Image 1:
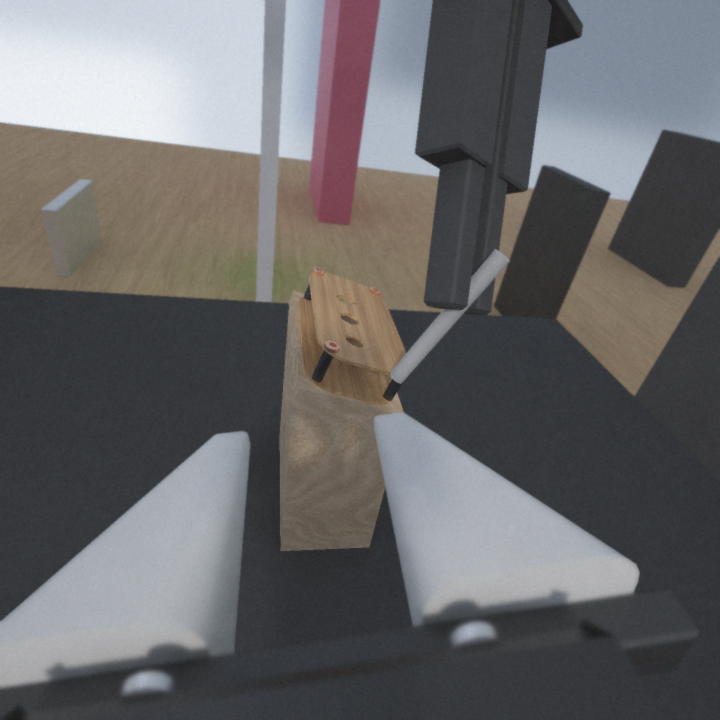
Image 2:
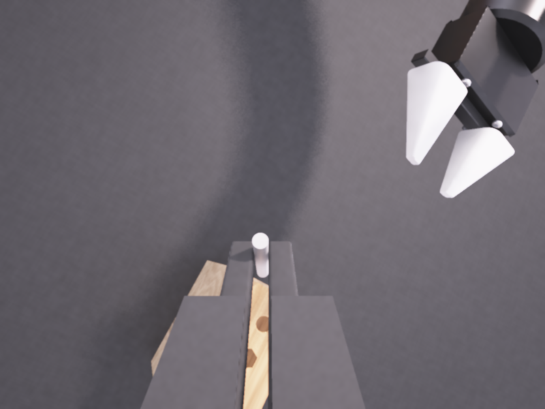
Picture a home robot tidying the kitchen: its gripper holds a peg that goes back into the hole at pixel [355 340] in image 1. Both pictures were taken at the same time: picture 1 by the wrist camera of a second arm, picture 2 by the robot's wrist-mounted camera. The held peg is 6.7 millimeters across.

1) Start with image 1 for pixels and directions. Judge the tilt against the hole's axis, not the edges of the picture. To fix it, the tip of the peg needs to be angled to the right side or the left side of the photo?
It needs to be angled to the right side.
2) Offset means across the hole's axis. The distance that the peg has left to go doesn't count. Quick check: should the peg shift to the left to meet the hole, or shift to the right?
It should shift to the left.
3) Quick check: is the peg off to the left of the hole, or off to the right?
It's off to the right.
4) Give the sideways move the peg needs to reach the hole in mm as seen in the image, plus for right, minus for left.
-23 mm
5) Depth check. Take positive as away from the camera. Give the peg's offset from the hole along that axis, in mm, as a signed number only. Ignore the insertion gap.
-17
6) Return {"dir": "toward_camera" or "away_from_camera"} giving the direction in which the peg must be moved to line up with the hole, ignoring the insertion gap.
{"dir": "away_from_camera"}
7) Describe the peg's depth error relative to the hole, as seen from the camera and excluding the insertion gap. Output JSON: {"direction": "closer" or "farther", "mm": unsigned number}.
{"direction": "closer", "mm": 17}
